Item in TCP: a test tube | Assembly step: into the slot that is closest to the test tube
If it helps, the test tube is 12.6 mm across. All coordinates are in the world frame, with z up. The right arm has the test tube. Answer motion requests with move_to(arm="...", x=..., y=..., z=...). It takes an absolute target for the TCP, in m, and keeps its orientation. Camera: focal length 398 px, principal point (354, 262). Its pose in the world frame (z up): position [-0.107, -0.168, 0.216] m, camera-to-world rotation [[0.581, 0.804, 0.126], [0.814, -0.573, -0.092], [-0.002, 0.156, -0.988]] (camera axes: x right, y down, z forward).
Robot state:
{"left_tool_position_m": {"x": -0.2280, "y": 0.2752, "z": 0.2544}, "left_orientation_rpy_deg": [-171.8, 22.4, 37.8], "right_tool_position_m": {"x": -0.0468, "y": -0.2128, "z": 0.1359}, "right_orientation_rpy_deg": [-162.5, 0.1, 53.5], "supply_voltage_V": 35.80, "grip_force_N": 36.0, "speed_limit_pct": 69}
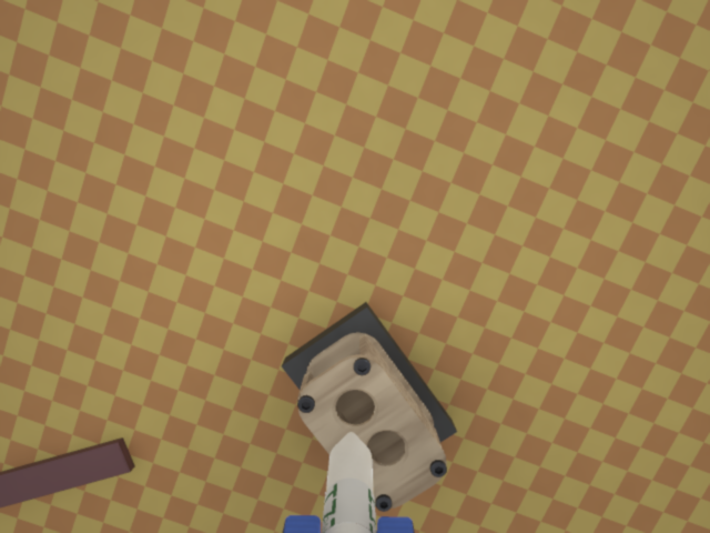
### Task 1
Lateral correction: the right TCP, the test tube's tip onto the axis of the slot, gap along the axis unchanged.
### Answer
move_to(arm="right", x=-0.0441, y=-0.2131, z=0.1359)
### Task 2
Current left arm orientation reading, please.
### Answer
[-171.8, 22.4, 37.8]
